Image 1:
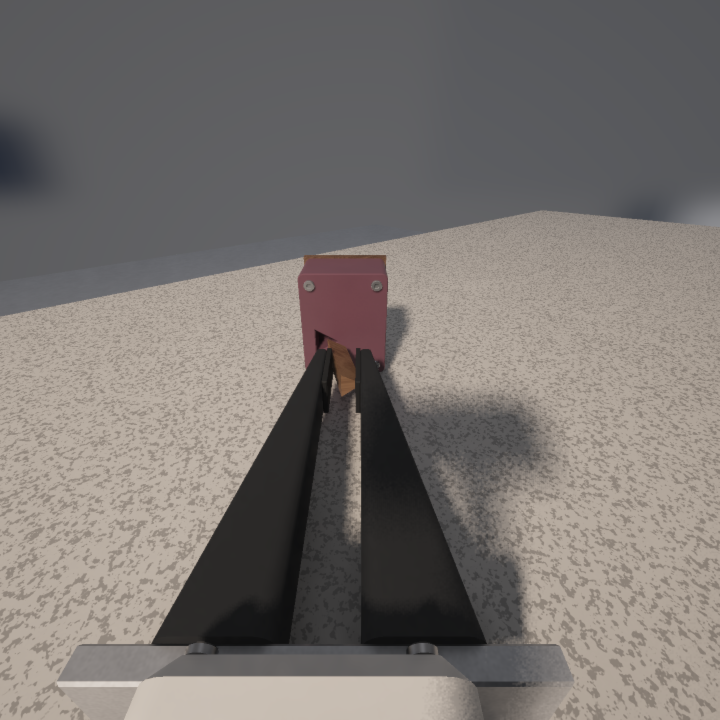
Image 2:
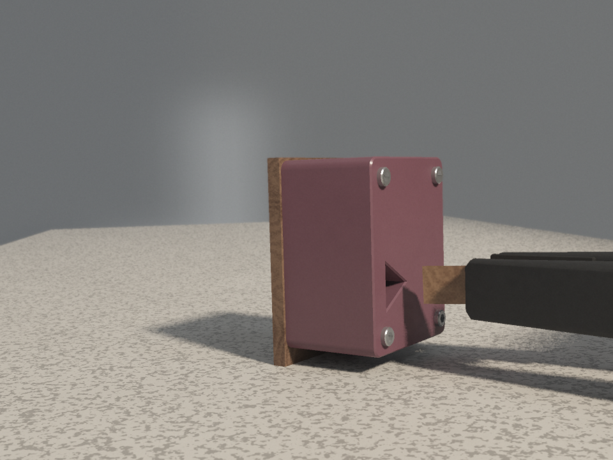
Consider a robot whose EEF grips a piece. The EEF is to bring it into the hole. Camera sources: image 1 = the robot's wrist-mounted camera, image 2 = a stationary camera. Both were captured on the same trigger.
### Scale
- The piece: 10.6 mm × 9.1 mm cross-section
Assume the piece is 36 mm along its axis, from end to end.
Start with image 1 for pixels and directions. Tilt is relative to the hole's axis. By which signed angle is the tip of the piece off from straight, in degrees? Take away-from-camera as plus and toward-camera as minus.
+3.8°
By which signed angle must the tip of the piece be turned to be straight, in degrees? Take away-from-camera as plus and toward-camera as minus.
-3.8°
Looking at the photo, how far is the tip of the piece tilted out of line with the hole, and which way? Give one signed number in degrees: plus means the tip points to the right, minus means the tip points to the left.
-12.7°
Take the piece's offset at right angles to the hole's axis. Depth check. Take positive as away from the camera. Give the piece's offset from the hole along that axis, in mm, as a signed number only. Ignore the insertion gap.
-1.2
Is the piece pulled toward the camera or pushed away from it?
pulled
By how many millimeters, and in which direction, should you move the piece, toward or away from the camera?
1.2 mm away from the camera
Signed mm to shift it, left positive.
6.0 mm
